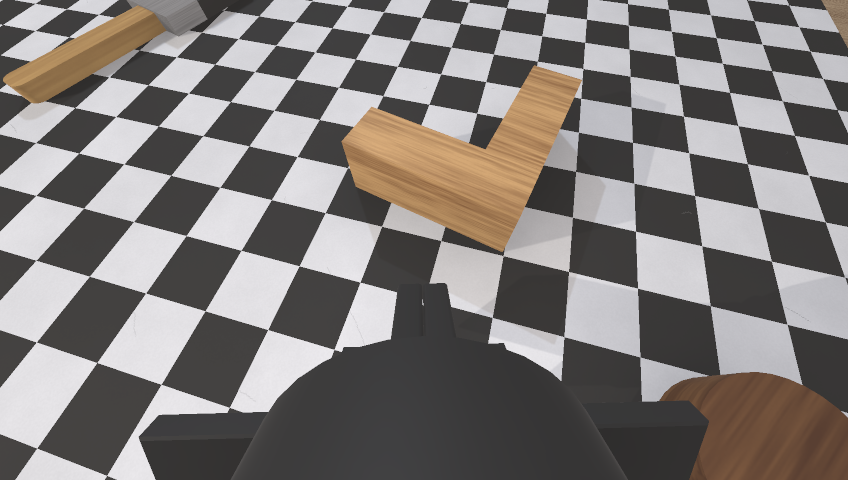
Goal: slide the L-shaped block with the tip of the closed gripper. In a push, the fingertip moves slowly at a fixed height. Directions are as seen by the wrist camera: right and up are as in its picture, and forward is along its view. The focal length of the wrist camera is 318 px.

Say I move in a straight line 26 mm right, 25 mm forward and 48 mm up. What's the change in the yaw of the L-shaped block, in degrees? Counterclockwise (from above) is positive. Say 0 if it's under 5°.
15

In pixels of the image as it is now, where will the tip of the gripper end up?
[481, 189]

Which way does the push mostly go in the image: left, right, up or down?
up

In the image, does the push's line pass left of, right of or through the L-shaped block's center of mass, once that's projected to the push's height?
Right of it

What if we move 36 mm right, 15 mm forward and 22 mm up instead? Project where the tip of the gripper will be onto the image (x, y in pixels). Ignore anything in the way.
[508, 249]

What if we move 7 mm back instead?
[423, 314]

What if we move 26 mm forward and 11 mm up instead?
[423, 271]

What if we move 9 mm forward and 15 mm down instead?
[423, 341]
